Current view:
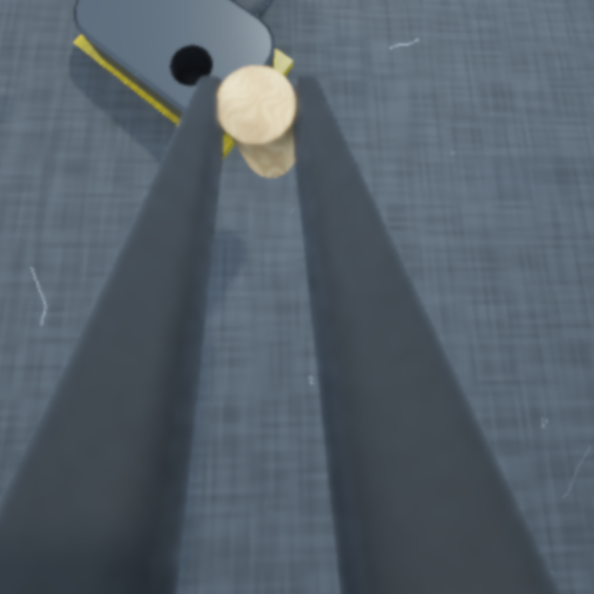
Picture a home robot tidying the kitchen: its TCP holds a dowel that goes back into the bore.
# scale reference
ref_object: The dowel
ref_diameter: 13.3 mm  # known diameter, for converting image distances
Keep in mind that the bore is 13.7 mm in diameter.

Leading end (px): (270, 151)
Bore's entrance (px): (191, 65)
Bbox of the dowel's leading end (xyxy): [245, 125, 296, 177]
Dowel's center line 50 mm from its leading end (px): (258, 111)
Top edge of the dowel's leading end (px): (270, 125)
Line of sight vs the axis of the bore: 19°
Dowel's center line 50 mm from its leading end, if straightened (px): (276, 106)
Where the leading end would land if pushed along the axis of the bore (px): (269, 161)

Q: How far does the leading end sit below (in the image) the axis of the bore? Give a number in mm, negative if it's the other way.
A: +29.6

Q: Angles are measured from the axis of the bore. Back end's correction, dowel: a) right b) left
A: a

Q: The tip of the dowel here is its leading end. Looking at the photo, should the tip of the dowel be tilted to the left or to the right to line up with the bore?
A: To the left.

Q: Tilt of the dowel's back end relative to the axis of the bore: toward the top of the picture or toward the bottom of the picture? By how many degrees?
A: Down, 1°

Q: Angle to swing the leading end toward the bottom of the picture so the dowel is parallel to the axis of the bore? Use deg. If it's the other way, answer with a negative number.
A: +1

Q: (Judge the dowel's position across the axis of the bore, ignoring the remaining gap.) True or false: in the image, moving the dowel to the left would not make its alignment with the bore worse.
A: True

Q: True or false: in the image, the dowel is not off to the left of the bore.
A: True
